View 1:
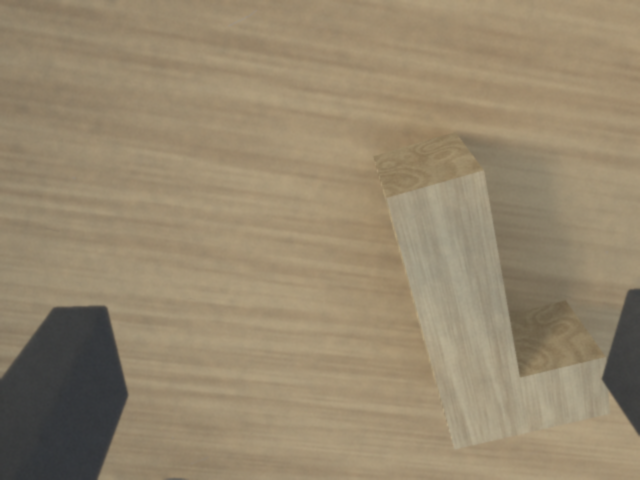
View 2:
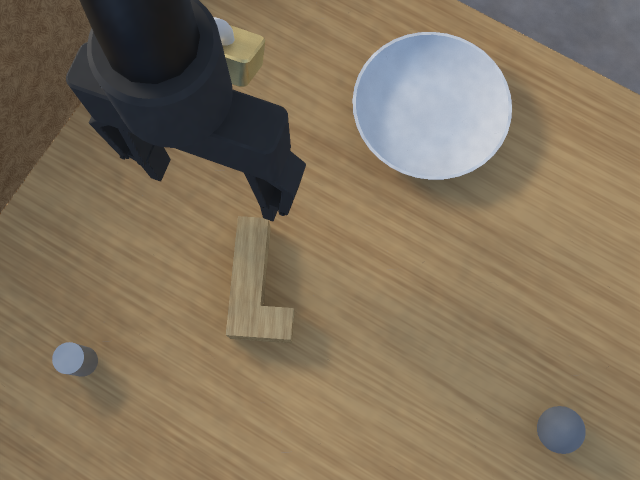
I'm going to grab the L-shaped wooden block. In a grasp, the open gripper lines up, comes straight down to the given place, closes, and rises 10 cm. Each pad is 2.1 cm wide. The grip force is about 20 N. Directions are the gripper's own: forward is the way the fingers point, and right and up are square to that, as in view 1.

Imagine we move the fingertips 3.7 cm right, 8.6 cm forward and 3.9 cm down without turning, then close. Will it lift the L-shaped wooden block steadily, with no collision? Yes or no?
Yes

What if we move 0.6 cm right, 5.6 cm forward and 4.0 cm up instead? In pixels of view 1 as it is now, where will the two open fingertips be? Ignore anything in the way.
[179, 56] and [563, 47]

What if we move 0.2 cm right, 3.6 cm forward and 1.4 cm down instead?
[177, 300] and [537, 289]

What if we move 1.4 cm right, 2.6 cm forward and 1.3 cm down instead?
[220, 323] and [604, 311]
